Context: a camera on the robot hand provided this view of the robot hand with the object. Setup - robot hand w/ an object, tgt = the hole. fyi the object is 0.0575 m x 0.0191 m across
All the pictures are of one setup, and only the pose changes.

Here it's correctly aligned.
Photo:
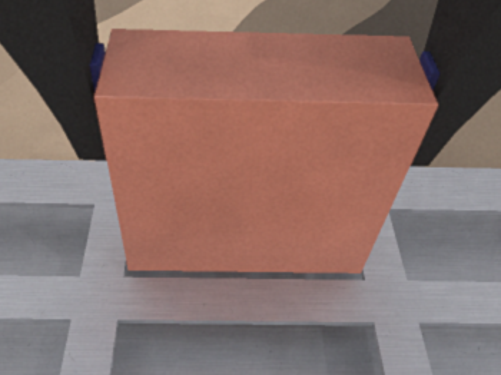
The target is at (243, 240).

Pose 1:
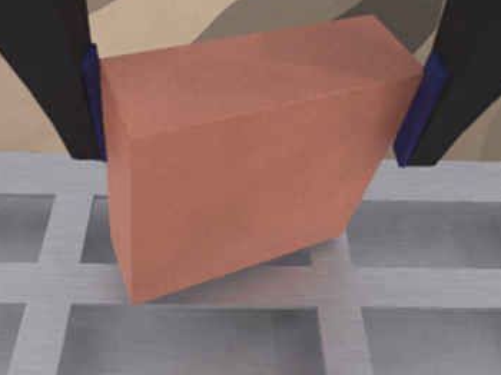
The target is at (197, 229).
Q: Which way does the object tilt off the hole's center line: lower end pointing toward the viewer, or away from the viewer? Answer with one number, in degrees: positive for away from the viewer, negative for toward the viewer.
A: 1
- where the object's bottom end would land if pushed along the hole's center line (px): (228, 245)

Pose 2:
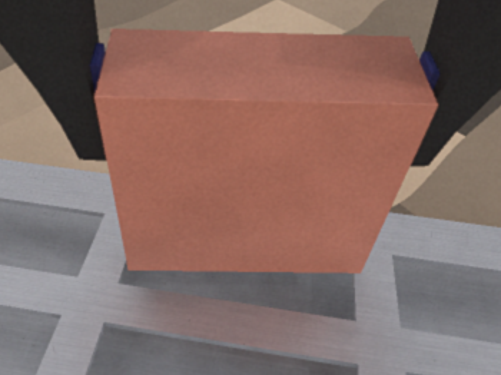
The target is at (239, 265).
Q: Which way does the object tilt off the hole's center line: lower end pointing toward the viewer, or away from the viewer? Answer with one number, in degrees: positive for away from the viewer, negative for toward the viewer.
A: 6
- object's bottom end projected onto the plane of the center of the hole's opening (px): (242, 255)

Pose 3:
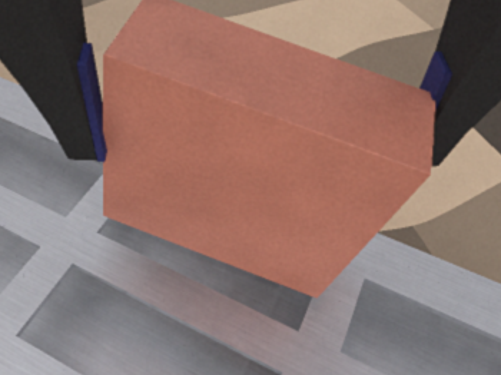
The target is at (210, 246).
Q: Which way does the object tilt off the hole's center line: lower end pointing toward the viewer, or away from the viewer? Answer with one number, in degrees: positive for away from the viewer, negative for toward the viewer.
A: 6
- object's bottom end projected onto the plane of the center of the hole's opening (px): (219, 242)

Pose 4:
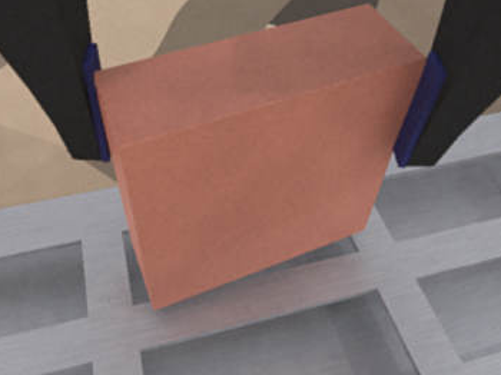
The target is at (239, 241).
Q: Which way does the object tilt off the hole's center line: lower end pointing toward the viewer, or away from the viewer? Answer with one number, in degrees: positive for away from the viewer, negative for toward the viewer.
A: 0
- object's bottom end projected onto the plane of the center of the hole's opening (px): (248, 244)

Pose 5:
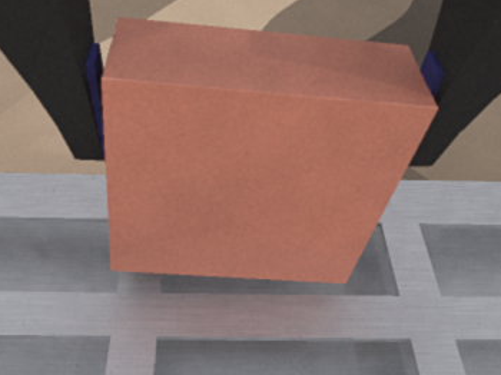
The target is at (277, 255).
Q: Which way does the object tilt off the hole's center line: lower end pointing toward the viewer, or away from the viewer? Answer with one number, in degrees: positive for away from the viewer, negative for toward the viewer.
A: -4
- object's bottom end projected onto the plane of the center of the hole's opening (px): (228, 253)

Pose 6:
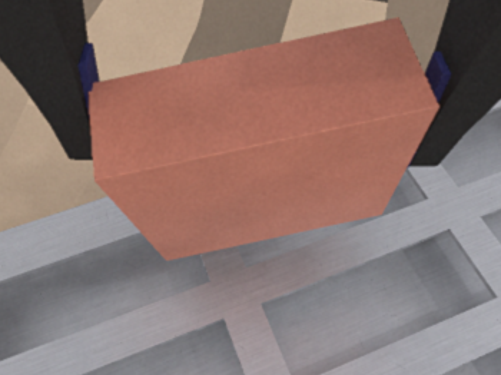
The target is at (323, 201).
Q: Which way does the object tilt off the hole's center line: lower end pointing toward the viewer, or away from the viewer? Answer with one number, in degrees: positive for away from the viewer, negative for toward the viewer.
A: 10
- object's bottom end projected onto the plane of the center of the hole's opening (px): (263, 229)

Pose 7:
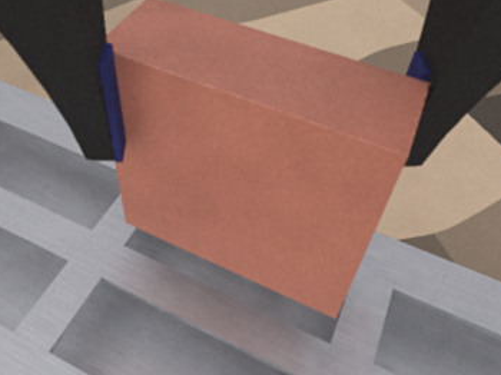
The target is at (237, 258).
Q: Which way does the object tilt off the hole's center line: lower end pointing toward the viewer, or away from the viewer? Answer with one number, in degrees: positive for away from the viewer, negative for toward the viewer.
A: 0
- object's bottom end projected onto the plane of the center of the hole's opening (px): (237, 258)
